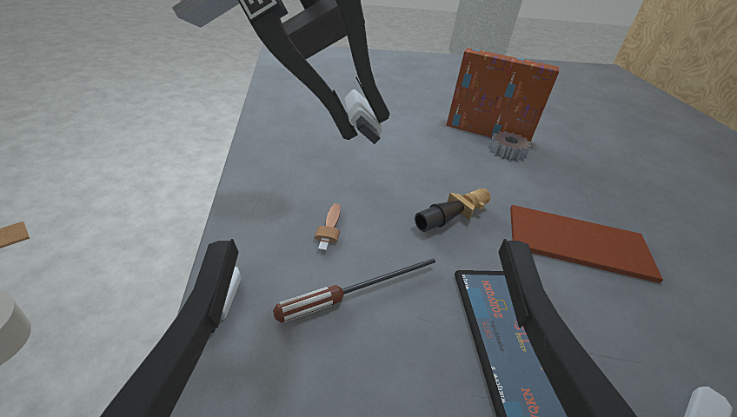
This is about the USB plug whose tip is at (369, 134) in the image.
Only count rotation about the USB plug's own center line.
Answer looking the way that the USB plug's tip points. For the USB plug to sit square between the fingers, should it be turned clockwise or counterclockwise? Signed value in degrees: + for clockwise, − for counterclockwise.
-19
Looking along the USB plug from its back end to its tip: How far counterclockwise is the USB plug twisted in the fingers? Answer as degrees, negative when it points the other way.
-19
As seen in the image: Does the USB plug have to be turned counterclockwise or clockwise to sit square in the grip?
clockwise
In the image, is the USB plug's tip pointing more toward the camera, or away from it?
toward
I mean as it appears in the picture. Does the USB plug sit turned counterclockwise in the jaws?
yes
